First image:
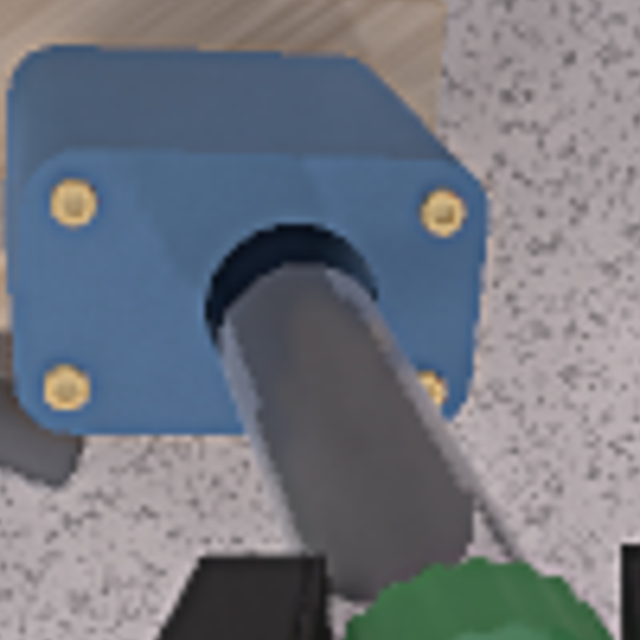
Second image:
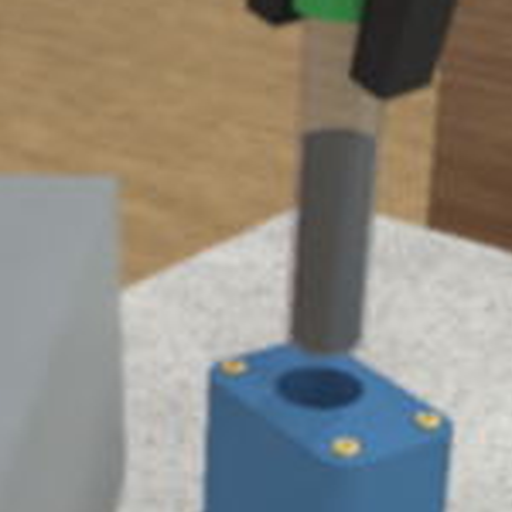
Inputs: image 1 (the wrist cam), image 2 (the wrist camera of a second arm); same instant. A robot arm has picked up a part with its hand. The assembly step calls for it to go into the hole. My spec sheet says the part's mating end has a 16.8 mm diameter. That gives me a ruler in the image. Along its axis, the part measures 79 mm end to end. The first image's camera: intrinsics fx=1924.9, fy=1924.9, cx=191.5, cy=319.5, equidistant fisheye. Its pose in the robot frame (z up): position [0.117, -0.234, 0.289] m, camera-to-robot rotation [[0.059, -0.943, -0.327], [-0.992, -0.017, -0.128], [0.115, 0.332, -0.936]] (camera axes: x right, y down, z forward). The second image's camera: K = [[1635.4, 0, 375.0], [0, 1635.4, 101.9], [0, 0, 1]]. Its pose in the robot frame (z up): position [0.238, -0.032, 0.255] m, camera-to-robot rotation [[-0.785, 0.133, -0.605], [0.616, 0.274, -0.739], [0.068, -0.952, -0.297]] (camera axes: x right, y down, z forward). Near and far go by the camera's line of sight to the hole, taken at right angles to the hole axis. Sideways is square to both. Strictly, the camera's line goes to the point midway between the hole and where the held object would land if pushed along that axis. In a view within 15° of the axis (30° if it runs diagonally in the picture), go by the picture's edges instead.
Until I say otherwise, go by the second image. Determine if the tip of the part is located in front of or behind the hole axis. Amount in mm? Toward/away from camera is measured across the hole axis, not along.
0.6 mm in front
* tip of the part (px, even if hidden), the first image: (300,340)
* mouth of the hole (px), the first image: (291,306)
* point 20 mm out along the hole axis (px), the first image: (325,374)
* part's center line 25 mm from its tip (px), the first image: (346,436)
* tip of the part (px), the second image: (325,344)
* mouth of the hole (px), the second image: (319,387)
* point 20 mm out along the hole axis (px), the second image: (325,298)
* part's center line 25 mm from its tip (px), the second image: (333,229)
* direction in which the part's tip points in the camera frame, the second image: [-0.07, 0.95, 0.30]
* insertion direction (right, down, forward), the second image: [-0.07, 0.95, 0.30]
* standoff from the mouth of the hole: 10.1 mm
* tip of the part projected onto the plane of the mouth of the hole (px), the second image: (322,388)
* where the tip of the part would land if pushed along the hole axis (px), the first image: (284,307)
